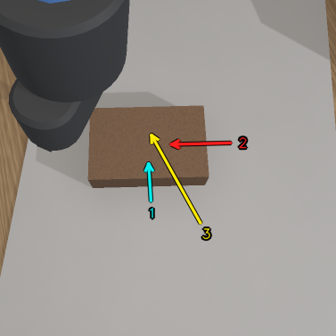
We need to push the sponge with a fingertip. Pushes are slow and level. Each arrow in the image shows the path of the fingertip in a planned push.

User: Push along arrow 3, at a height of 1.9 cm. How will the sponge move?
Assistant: It slides, and turns counterclockwise by about 30° (seen from above).
